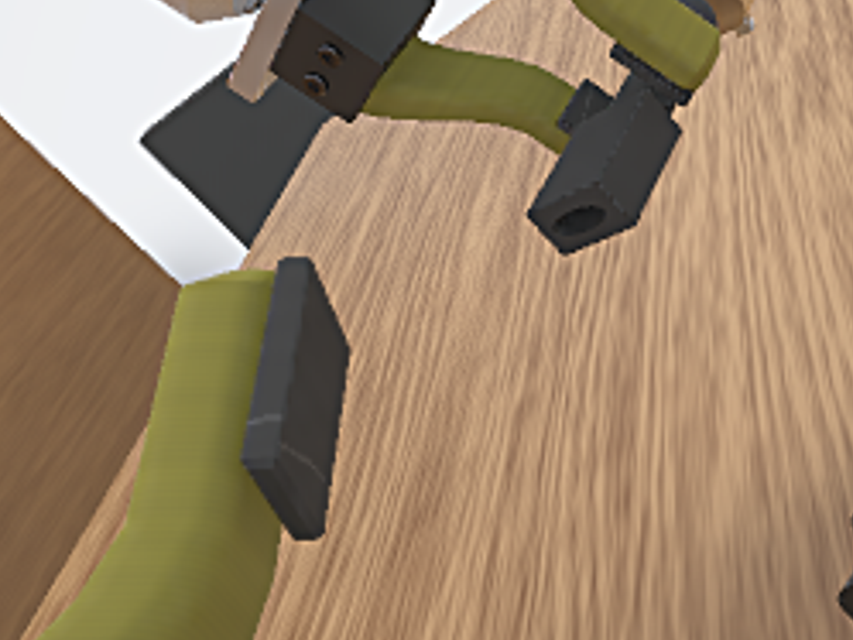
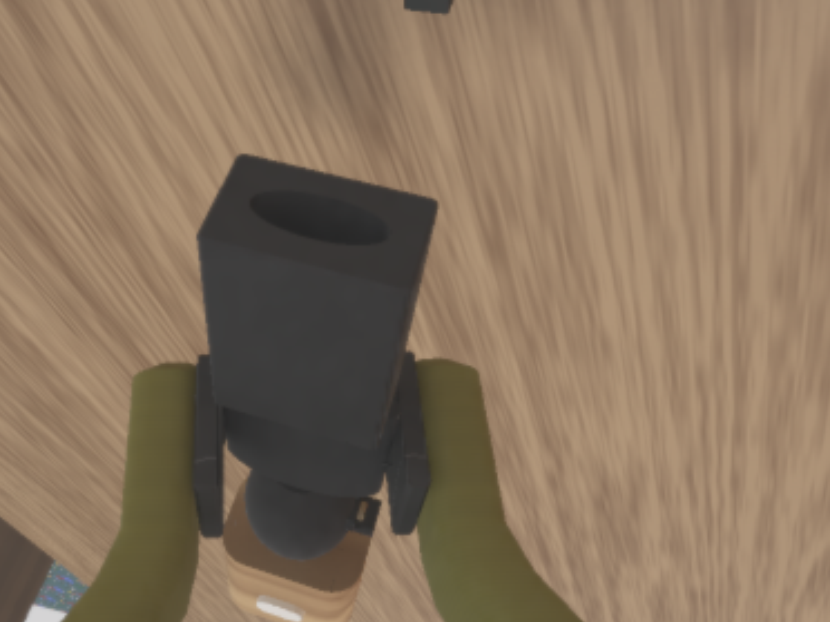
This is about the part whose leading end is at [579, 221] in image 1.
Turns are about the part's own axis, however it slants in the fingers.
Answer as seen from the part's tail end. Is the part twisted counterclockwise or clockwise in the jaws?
Counterclockwise
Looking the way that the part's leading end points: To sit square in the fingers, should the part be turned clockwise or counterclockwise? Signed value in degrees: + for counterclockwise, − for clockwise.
-20
